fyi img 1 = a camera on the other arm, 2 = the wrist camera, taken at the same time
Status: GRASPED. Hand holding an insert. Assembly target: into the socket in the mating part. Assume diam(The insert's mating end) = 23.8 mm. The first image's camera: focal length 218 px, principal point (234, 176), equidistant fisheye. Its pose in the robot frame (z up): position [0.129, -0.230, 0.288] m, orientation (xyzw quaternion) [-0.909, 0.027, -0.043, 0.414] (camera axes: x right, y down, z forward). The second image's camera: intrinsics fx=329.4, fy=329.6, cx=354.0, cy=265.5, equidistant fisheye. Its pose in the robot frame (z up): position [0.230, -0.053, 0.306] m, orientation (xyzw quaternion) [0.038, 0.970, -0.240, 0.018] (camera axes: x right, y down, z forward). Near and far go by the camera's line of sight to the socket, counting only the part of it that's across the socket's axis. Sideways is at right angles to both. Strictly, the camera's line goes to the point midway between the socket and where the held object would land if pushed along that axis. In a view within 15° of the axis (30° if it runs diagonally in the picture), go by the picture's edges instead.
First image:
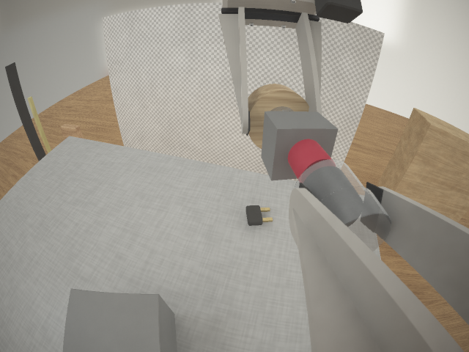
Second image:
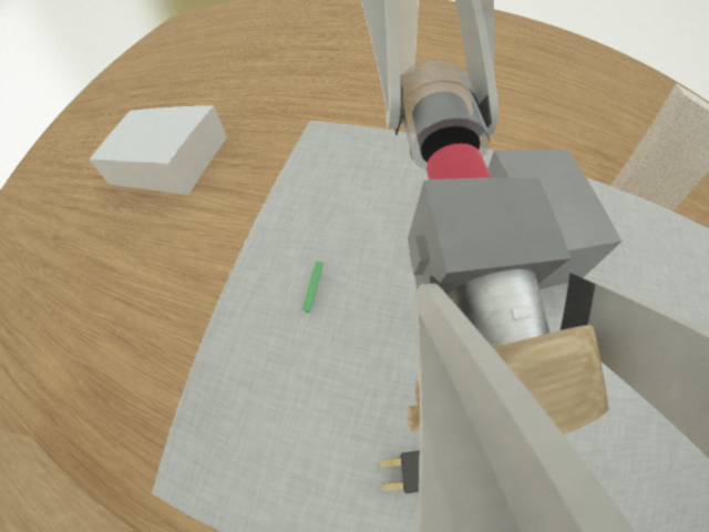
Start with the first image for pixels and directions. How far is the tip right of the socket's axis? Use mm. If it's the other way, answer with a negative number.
0.8
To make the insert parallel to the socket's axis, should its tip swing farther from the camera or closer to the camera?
Closer
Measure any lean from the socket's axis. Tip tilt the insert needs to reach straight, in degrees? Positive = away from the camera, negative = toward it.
-2°
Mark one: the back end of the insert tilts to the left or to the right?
left
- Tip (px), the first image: (319, 175)
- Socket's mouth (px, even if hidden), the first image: (323, 185)
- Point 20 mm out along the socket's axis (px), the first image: (311, 165)
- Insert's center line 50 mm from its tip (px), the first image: (290, 136)
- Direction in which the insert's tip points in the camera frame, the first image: [0.12, 0.59, -0.80]
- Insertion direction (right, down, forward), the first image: [0.06, 0.59, -0.80]
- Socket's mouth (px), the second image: (450, 148)
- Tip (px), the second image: (453, 163)
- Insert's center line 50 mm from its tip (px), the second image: (489, 279)
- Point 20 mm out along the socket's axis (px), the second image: (461, 186)
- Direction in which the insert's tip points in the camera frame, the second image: [-0.10, -0.91, 0.40]
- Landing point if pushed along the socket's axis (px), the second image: (449, 147)
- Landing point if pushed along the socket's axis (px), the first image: (324, 185)
